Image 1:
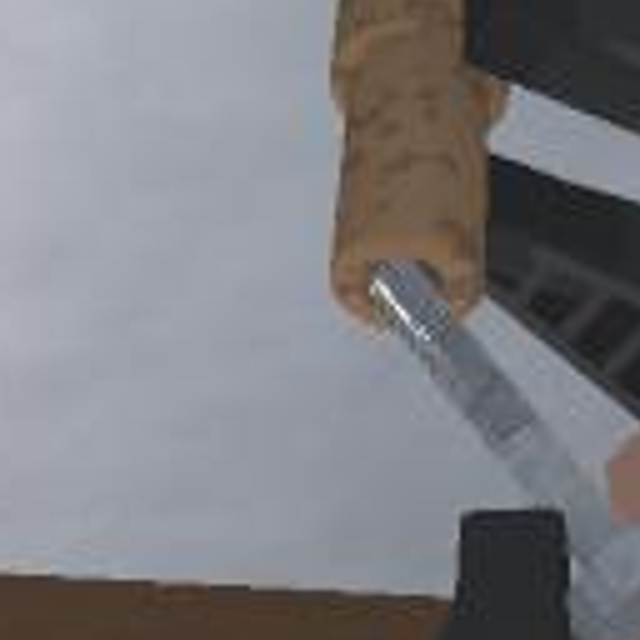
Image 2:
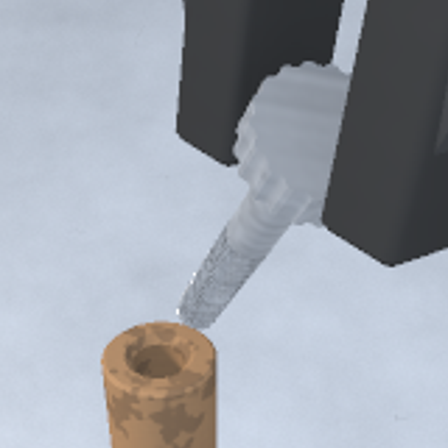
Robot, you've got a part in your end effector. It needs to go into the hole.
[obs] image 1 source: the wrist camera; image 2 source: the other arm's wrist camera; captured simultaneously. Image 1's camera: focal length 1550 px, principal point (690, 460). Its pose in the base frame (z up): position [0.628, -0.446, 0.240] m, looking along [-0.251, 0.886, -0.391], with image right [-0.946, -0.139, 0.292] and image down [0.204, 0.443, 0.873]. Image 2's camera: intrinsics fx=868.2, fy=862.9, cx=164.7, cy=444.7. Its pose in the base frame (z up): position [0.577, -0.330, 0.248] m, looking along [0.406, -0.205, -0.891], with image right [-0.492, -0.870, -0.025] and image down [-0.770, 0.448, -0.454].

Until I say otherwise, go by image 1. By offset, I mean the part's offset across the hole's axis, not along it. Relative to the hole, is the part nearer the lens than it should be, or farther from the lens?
Nearer

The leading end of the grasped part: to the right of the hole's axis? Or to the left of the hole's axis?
Left

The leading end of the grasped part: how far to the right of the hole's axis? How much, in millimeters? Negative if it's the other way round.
-1.1

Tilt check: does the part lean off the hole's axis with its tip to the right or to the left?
Left

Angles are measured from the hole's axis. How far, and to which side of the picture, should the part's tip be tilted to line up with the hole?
34.4° to the right

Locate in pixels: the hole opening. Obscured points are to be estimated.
(407, 288)

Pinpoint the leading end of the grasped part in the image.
(392, 278)

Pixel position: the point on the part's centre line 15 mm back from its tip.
(514, 433)

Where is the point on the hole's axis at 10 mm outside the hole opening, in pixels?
(399, 401)

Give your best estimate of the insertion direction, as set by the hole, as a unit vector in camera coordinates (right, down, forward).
[-0.05, -0.83, 0.55]

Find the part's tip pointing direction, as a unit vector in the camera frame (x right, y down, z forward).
[-0.60, -0.71, 0.37]

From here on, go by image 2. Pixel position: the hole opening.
(159, 355)

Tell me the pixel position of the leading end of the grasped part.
(196, 310)

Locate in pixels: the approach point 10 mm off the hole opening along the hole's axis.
(154, 266)

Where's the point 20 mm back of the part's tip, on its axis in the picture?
(268, 209)

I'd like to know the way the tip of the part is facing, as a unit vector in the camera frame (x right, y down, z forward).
[-0.22, 0.22, 0.95]

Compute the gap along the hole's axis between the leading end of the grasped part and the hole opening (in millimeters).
2.9

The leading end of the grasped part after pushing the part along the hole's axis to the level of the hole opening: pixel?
(197, 335)

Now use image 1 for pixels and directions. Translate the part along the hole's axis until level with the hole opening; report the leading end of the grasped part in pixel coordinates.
(394, 246)

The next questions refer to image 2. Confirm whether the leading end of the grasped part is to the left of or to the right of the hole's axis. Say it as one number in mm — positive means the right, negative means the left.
3.7

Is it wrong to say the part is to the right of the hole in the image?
No
